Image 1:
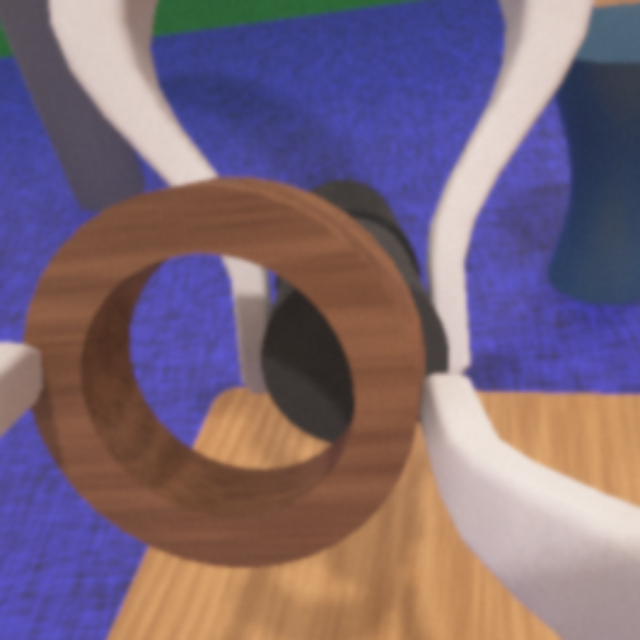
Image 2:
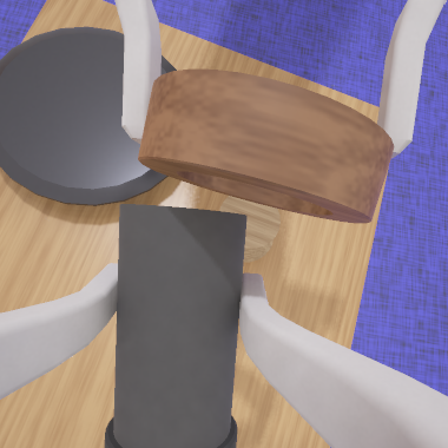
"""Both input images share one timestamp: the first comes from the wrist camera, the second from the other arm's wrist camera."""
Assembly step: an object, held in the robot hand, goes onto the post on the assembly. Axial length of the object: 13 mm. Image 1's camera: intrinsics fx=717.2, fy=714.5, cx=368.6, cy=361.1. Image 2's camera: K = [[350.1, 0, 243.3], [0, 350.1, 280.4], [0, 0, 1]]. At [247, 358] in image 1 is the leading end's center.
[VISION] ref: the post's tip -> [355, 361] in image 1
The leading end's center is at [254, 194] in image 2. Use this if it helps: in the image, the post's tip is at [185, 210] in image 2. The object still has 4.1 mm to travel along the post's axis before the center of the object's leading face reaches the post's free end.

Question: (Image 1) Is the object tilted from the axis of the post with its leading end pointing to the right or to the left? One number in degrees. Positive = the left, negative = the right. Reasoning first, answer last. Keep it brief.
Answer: Leading end at [247, 358]
10 mm back along its center line: [222, 385]
If it were straight, that would be at [238, 386]
The difference has a component of 15.3 px to the left
At about 8.82 px/mm, that's 15.3 / 8.82 = 1.7 mm
Its back end leans asin(1.7 / 10) = 10° that way, so its leading end points to the right
Final answer: -10
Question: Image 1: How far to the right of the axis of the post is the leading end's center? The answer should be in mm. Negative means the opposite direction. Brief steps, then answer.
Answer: Leading end at [247, 358], post at [355, 361]
Gap along the axis ≈ 4.1 mm
Pushed straight on, it lands at [251, 348]
Its miss has a component of 105.5 px to the left
Scale that way ≈ 7.48 px/mm
Offset = 105.5 / 7.48 = 14.1 mm
Final answer: -14.1
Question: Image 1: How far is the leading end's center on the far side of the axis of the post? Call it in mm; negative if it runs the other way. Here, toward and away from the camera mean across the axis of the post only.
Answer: -0.1
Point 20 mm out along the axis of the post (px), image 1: [361, 421]
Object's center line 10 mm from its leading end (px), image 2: [267, 143]
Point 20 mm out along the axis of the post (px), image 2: [190, 108]
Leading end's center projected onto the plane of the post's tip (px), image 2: [253, 215]
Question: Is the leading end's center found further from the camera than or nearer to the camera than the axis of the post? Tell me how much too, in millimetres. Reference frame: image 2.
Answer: Nearer, 3.3 mm
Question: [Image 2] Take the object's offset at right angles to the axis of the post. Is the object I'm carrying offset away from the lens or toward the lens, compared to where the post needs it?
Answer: It's offset toward the lens.
